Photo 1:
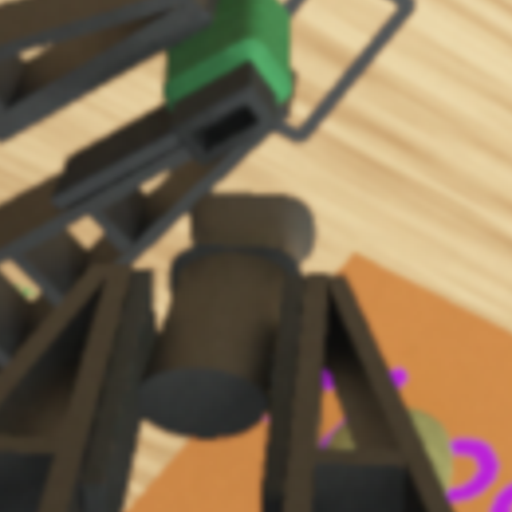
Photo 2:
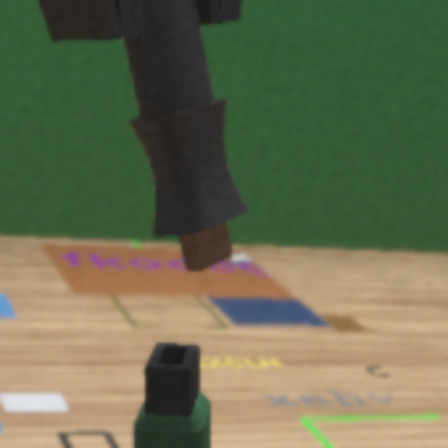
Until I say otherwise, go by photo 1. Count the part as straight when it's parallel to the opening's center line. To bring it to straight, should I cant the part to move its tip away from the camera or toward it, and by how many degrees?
Tip toward the camera, 10°
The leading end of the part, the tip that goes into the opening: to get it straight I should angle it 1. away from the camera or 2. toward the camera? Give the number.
2
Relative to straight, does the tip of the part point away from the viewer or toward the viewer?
away
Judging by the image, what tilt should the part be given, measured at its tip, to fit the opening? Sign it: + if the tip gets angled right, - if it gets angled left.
-6°
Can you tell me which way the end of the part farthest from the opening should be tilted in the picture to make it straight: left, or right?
Right
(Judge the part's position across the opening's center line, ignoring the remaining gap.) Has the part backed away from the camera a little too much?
Yes
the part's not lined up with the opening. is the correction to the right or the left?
to the left
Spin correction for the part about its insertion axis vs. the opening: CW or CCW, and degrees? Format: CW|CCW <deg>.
CCW 32
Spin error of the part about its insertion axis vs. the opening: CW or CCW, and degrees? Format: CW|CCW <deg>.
CW 32
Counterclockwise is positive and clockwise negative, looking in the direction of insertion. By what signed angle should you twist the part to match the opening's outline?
+32°
